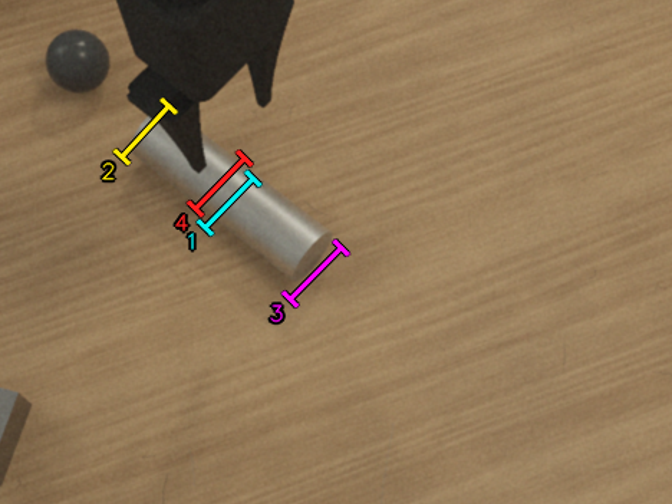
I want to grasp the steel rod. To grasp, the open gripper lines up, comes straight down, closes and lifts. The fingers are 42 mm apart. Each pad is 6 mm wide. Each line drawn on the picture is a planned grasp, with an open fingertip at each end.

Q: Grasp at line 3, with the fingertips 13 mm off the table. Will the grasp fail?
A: Yes.
